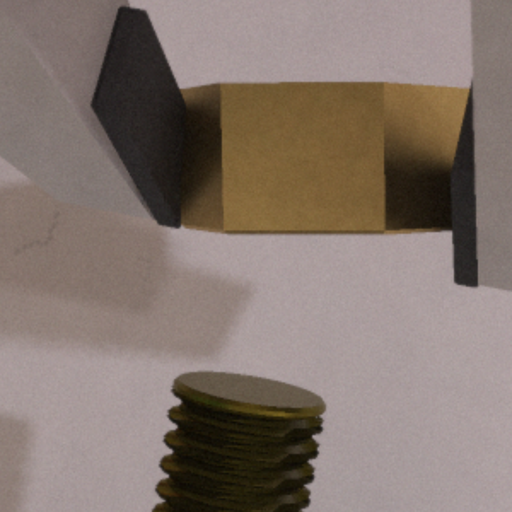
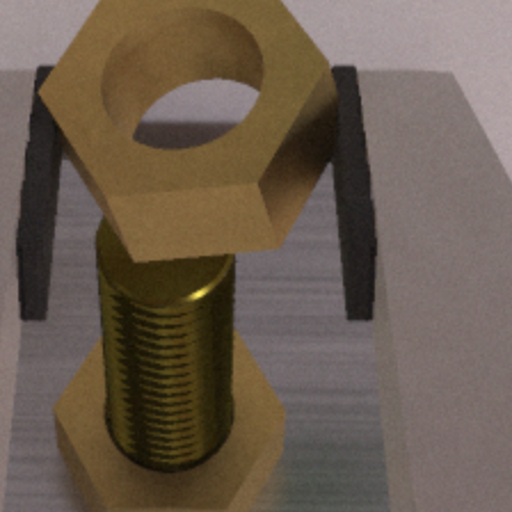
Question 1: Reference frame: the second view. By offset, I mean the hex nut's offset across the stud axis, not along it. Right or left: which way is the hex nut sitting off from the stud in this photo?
right
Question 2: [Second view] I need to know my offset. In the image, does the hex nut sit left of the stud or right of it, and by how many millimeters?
Right of it, 3 mm
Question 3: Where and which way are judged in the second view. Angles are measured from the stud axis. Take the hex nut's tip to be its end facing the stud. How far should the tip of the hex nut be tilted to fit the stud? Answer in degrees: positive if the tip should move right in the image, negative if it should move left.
-11°
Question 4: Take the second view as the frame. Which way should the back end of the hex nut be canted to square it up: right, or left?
It should be canted right.
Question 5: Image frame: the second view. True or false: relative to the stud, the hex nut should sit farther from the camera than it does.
False
